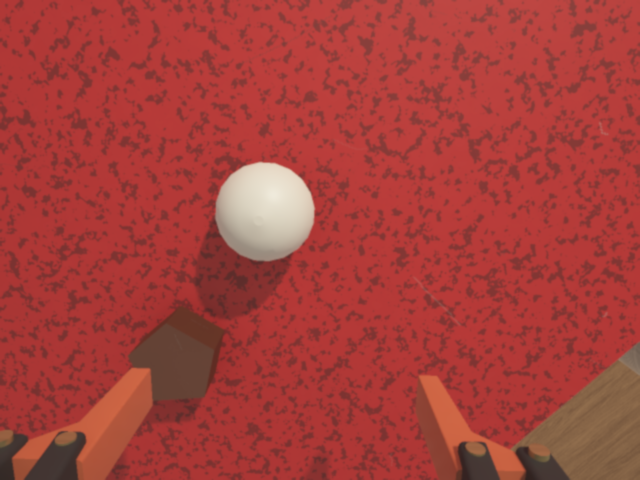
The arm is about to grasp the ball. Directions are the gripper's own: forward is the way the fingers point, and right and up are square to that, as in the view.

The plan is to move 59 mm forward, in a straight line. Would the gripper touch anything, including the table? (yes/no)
yes
